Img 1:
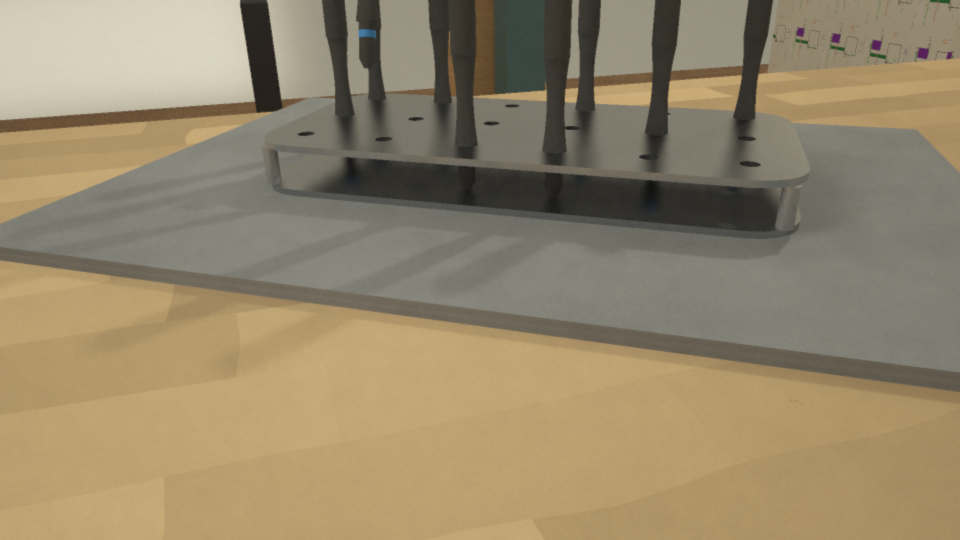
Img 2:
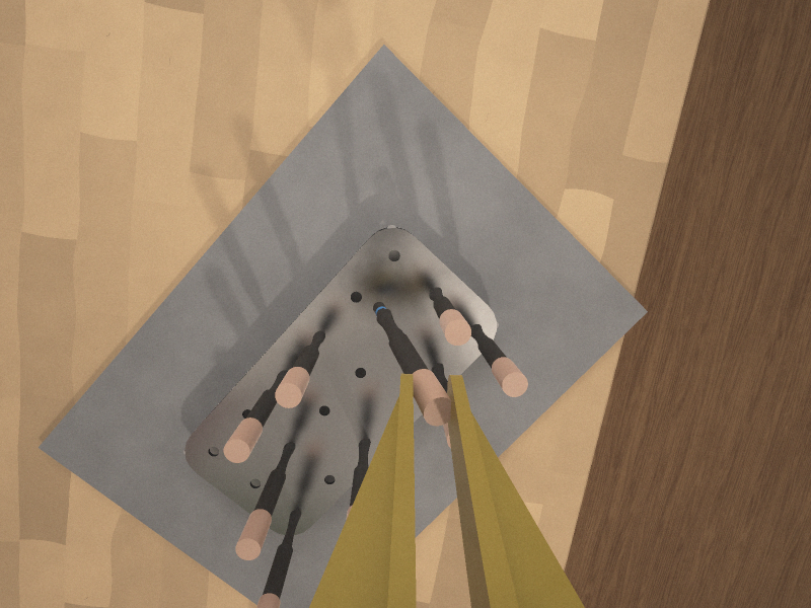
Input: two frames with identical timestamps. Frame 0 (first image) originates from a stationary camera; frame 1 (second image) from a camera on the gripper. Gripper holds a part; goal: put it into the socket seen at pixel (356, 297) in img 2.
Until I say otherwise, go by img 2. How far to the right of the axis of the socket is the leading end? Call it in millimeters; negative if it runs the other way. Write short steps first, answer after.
Leading end at [377, 305], socket at [356, 297]
Gap along the axis ≈ 21.7 mm
Pushed straight in, it lands at [378, 297]
Its miss has a component of 22.2 px right
Scale that way ≈ 1.92 px/mm
Offset = 22.2 / 1.92 = 11.6 mm
So: 11.6

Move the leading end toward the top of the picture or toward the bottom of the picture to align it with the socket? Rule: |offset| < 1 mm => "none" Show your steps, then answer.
Leading end at [377, 305], socket at [356, 297]
Gap along the axis ≈ 21.7 mm
Pushed straight in, it lands at [378, 297]
Its miss has a component of 0.2 px toward the bottom of the picture
Scale that way ≈ 1.88 px/mm
Offset = 0.2 / 1.88 = 0.1 mm
So: none

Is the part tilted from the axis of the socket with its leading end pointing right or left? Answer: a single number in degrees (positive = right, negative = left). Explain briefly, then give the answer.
Leading end at [377, 305]
50 mm back along its center line: [402, 348]
If it were straight, that would be at [375, 331]
The difference has a component of 27.3 px right
At about 2.64 px/mm, that's 27.3 / 2.64 = 10.3 mm
Its back end leans asin(10.3 / 50) = 12° that way, so its leading end points left
So: -12

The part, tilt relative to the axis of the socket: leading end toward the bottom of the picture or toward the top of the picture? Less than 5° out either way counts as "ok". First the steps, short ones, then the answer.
Leading end at [377, 305]
50 mm back along its center line: [402, 348]
If it were straight, that would be at [375, 331]
The difference has a component of 18.0 px toward the bottom of the picture
At about 2.55 px/mm, that's 18.0 / 2.55 = 7.1 mm
Its back end leans asin(7.1 / 50) = 8° that way, so its leading end points toward the top of the picture
So: up
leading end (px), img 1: [367, 68]
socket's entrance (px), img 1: [383, 139]
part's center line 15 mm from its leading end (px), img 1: [367, 21]
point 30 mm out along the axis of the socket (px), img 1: [376, 47]
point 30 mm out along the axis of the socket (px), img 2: [352, 308]
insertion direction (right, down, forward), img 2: [-0.04, -0.19, 0.98]
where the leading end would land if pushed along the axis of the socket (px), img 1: [373, 131]
